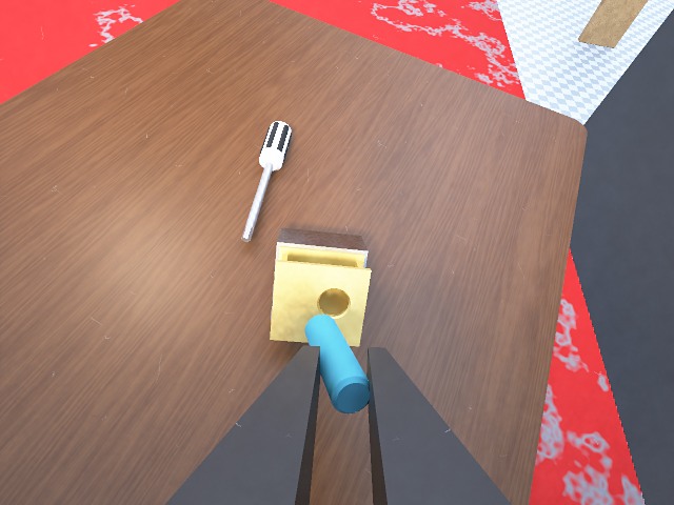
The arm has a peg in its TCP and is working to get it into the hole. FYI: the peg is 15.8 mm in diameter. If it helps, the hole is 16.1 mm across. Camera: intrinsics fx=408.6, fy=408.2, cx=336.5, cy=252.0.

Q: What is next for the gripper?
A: Swing the peg's back end 11° left, pivoting on its tip. Move the peg 8.0 mm right and 2.8 mm to the near side. Then guide it straight in.

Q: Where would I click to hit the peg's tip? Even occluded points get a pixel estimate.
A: (320, 327)

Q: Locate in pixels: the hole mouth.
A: (333, 303)

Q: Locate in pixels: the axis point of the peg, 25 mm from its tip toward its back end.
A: (332, 353)

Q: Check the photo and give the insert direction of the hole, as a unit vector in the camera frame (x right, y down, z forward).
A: [-0.06, -0.30, 0.95]

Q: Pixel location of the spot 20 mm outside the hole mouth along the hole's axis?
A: (336, 320)

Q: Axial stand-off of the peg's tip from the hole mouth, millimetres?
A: 20.3 mm

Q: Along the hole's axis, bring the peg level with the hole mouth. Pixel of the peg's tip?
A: (319, 309)

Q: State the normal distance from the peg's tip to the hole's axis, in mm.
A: 8.5
